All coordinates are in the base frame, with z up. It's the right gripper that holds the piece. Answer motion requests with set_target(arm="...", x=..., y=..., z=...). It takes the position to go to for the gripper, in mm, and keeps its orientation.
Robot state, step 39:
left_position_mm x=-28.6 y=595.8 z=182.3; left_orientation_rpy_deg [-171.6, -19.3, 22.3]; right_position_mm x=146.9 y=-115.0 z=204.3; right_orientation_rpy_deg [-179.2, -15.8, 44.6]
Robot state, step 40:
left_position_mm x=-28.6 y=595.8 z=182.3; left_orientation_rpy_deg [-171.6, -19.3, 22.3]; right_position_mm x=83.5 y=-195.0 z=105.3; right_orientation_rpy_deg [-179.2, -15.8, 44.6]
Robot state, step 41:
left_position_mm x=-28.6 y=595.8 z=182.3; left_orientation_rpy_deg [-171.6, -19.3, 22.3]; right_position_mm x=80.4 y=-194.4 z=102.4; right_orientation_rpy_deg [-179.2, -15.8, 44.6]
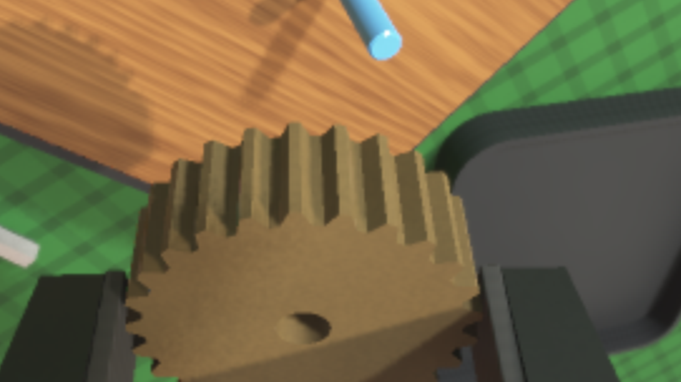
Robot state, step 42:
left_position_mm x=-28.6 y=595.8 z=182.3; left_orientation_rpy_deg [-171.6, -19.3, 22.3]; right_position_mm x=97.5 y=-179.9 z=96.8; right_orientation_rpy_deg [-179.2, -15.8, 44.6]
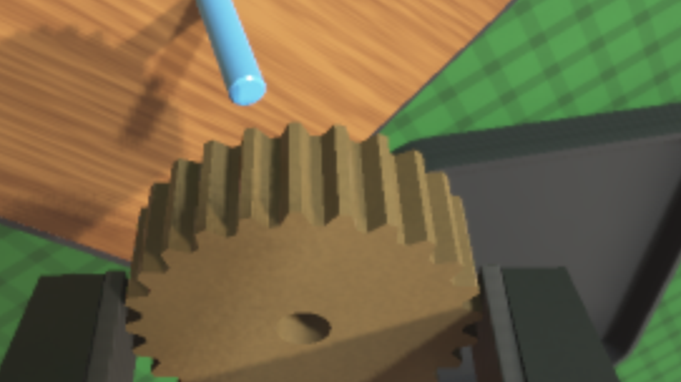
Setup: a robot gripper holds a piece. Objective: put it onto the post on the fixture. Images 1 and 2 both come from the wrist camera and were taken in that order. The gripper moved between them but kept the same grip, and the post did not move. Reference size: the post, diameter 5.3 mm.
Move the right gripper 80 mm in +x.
set_target(arm="right", x=177.5, y=-179.9, z=96.8)
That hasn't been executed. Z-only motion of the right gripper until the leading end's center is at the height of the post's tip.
set_target(arm="right", x=97.5, y=-179.9, z=73.3)
